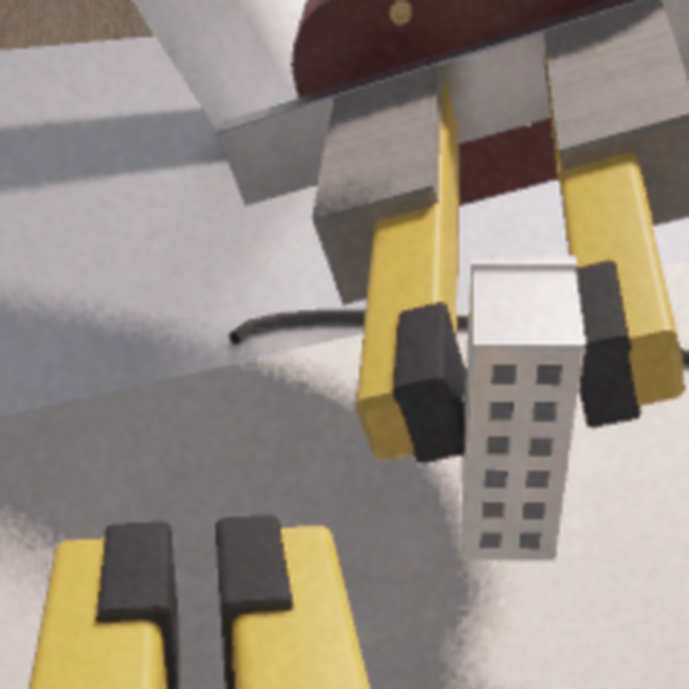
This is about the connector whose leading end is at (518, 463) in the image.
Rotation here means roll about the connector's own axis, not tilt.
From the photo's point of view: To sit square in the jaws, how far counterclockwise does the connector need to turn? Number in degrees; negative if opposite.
16
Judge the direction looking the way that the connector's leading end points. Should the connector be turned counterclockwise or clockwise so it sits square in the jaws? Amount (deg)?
clockwise, 16°
